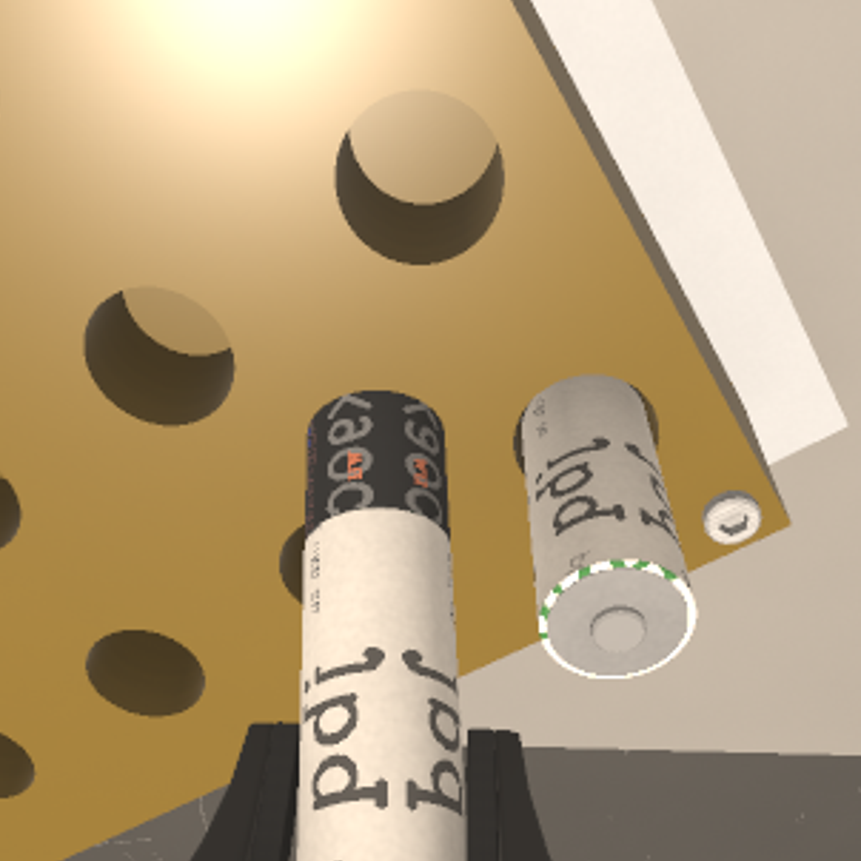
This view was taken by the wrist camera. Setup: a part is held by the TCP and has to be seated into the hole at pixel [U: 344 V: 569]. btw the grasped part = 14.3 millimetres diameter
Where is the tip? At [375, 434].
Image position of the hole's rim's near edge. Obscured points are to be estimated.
[350, 515]
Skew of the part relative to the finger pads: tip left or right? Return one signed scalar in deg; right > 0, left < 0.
-4
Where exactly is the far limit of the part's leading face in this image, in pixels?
[368, 475]
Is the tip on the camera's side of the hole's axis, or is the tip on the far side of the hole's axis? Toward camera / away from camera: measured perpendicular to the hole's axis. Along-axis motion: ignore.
Camera's side
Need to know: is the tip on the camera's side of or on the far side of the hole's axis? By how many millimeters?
Camera's side, 25.5 mm
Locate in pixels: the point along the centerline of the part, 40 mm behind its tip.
[381, 797]
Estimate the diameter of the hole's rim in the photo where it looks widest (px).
130 px
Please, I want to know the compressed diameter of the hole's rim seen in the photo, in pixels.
103 px
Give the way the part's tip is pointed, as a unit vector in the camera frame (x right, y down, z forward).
[-0.03, -0.88, 0.48]
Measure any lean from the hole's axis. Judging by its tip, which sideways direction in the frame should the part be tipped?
Right
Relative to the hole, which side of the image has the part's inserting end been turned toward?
Left
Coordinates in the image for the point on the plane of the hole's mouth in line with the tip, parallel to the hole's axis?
[380, 390]
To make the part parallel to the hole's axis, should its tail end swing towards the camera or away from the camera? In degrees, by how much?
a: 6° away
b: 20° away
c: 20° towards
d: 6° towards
c
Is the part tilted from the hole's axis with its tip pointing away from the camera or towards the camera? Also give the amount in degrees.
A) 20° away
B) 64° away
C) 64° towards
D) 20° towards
D
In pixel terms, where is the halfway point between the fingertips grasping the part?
[384, 743]
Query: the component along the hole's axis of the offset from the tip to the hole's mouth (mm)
9.4 mm
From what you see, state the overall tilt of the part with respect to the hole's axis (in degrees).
20°
